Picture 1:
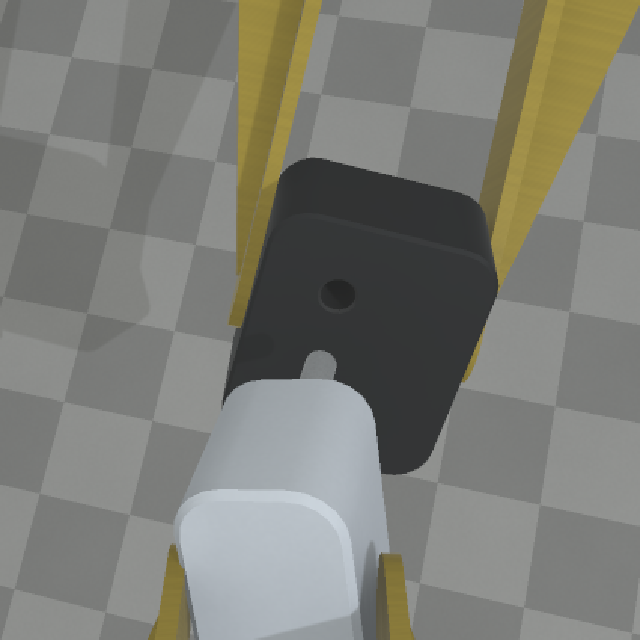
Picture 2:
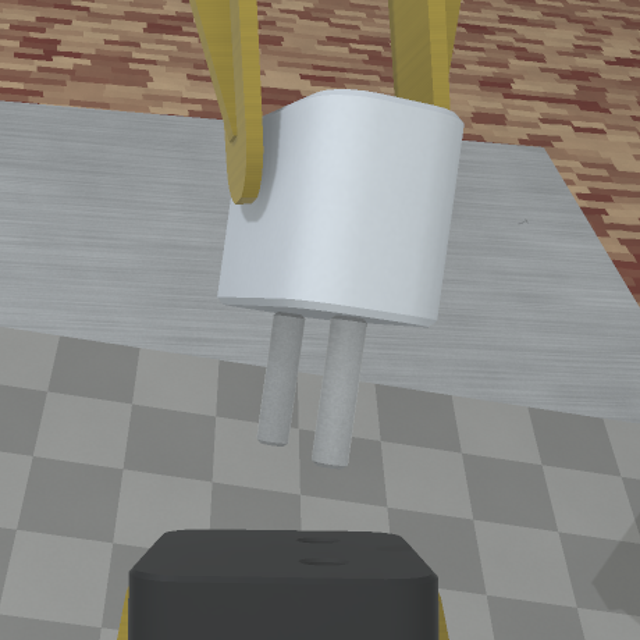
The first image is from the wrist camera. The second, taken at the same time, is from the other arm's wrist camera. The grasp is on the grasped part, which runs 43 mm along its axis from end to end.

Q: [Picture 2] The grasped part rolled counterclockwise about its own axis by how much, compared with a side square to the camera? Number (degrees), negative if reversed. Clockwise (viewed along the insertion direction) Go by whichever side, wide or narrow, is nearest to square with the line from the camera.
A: 24
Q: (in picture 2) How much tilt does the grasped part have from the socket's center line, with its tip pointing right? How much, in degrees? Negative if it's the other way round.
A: -8
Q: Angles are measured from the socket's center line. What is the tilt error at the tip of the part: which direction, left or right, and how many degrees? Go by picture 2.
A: Left, 8°
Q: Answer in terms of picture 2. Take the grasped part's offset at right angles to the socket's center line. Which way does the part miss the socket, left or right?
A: left
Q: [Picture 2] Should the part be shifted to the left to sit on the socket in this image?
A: No
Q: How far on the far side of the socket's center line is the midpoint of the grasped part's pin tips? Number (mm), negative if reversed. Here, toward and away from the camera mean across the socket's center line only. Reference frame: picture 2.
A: 4.1
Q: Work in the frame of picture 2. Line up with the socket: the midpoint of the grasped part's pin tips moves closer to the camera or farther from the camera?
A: closer
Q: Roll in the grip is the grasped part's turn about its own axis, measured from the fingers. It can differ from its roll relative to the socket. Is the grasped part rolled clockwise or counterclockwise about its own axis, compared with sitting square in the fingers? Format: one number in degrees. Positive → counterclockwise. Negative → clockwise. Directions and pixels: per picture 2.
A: 8
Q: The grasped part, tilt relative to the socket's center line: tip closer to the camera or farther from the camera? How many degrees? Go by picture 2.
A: 3° farther
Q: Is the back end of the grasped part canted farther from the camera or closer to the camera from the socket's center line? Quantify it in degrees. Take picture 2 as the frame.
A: 3° closer
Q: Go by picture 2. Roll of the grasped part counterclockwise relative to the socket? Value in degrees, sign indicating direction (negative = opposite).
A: 22
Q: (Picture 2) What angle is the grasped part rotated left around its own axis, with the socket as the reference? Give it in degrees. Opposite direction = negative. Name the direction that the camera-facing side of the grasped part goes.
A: -22
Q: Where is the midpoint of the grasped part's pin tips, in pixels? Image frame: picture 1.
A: (329, 420)
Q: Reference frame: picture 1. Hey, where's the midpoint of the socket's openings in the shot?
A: (320, 348)
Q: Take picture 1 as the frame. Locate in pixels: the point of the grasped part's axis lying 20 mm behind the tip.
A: (306, 502)
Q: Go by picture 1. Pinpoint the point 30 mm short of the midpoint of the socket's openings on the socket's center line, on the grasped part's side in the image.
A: (313, 478)
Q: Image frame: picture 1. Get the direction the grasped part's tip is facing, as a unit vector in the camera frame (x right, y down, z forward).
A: [0.26, -0.42, 0.87]
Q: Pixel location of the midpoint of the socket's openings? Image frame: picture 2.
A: (321, 550)
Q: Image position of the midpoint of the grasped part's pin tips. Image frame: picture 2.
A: (298, 454)
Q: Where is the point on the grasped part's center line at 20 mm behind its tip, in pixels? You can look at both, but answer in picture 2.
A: (319, 300)
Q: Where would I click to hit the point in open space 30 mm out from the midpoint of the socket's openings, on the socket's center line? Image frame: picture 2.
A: (320, 309)
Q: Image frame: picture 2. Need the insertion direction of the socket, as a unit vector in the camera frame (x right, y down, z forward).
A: [0.00, 1.00, -0.07]
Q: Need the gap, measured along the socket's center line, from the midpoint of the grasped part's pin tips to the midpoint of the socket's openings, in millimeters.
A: 11.5
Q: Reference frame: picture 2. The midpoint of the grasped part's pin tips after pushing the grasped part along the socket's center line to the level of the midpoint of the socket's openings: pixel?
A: (298, 545)
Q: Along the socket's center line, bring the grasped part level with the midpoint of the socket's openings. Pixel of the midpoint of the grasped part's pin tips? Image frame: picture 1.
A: (331, 374)
